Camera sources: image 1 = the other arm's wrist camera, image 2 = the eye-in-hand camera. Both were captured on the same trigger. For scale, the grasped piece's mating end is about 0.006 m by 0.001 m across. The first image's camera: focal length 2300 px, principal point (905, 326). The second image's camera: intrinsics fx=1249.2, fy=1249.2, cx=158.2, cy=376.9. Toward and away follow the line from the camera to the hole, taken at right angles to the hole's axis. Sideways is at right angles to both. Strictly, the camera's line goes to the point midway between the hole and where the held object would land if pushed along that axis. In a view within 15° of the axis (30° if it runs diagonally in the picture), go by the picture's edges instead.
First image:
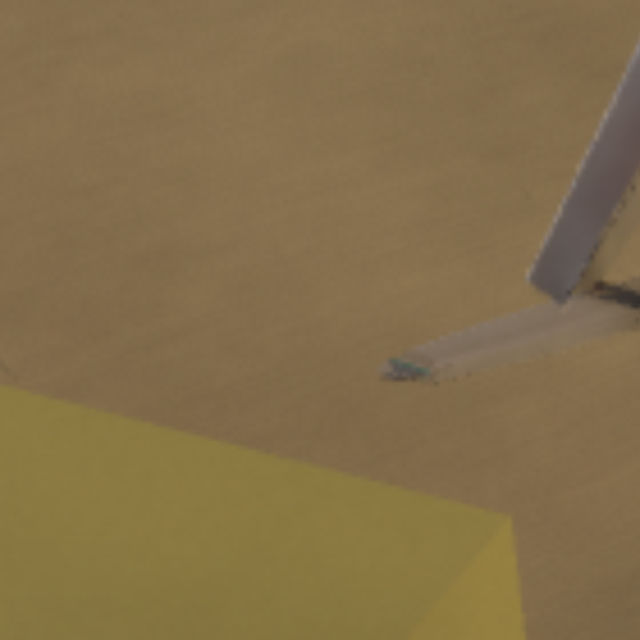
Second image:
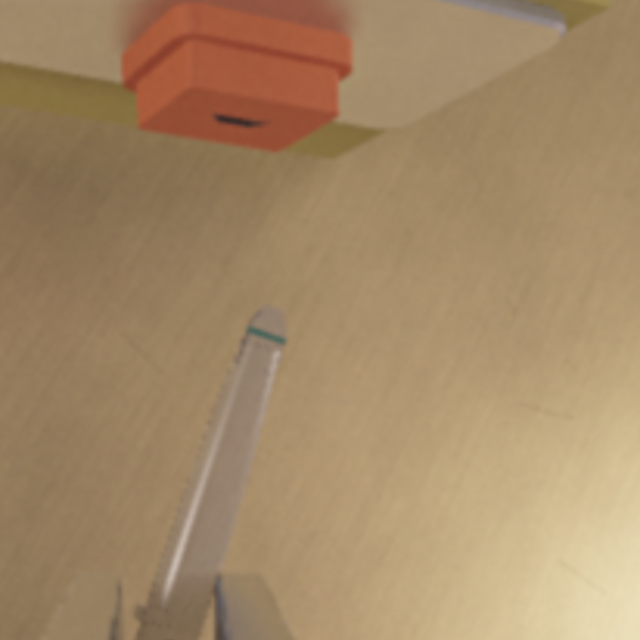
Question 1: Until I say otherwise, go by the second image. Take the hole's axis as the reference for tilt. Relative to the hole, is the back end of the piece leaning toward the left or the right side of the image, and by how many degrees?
Toward the left side, 19 degrees
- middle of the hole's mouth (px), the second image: (237, 121)
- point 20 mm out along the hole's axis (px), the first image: (373, 447)
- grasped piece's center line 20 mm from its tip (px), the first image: (507, 341)
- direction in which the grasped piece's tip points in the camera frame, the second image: [0.30, -0.95, -0.01]
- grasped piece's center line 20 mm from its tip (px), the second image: (224, 459)
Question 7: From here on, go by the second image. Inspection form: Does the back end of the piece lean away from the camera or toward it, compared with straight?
The back end leans 9° away from the camera.
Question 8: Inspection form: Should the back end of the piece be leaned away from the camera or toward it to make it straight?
The back end should be leaned 9° toward the camera.
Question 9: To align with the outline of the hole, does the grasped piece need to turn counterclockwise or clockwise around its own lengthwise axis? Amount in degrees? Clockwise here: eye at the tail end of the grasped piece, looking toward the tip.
Unclear from this view: probably between 12° clockwise and 18° counterclockwise. A closer look or another angle would help.
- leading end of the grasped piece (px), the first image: (386, 377)
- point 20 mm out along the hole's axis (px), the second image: (241, 269)
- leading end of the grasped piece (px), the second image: (273, 306)
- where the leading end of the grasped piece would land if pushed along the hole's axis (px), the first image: (250, 512)
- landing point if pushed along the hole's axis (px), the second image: (266, 109)
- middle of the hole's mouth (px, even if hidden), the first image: (268, 555)
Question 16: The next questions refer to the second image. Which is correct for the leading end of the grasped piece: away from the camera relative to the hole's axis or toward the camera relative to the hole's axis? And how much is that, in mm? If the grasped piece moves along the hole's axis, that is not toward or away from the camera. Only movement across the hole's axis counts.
4 mm toward
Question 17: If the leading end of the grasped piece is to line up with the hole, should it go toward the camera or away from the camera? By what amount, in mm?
4 mm away
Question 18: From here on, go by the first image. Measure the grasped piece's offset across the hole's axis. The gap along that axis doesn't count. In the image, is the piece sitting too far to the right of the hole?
No
